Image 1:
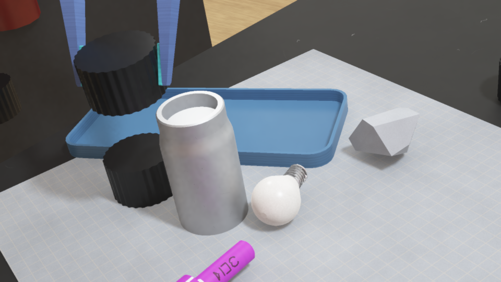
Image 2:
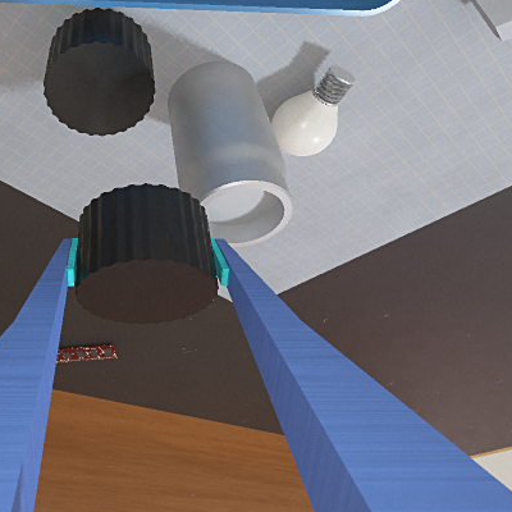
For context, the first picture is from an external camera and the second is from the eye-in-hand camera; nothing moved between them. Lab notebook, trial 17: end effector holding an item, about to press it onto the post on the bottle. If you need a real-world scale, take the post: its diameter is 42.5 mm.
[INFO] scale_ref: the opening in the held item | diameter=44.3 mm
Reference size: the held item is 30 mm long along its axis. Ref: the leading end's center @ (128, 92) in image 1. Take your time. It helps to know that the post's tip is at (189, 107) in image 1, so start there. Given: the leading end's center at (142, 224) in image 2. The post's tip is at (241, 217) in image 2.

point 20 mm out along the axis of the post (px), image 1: (182, 78)
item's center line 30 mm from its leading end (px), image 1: (114, 51)
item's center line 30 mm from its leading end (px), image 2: (146, 294)
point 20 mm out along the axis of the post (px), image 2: (251, 258)
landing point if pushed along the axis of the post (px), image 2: (141, 209)
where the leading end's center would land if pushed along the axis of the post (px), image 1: (131, 103)
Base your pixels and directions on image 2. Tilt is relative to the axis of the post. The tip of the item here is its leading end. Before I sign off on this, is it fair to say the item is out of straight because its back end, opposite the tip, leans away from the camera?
Yes
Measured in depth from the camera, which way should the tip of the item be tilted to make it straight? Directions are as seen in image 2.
Away from the camera
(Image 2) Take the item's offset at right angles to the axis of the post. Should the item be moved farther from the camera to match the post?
Yes
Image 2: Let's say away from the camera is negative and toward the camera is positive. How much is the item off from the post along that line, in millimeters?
+14.2 mm
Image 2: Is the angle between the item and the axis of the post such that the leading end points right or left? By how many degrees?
right, 1 degree
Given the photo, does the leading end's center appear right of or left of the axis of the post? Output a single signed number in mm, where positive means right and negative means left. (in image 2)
-39.0
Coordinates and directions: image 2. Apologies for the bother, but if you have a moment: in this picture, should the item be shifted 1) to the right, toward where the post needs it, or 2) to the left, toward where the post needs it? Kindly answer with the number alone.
1
